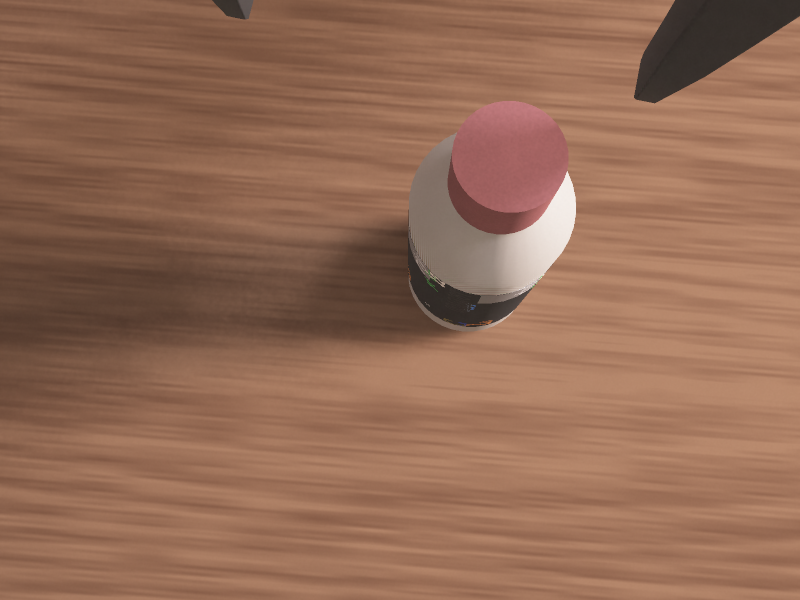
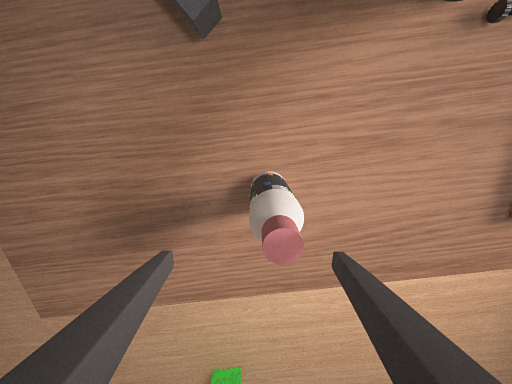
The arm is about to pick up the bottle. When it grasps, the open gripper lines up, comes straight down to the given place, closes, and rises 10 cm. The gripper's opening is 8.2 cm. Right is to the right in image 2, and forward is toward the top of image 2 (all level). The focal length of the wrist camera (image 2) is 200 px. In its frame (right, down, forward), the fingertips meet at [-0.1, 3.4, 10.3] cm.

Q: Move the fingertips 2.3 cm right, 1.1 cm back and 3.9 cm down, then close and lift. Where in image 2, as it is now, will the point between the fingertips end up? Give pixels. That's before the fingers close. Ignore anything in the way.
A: [285, 238]

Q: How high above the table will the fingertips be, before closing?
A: 13.2 cm

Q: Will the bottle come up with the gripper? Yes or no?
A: Yes
